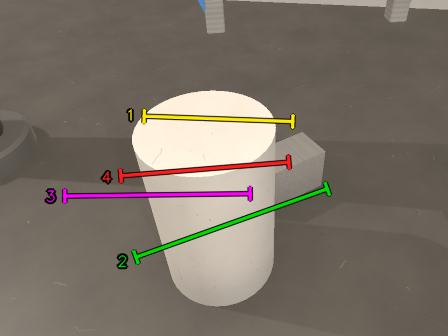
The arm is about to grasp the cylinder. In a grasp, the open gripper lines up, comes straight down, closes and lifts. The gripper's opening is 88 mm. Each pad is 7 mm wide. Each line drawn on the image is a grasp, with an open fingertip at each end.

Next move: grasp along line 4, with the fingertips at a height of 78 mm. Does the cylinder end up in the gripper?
Yes
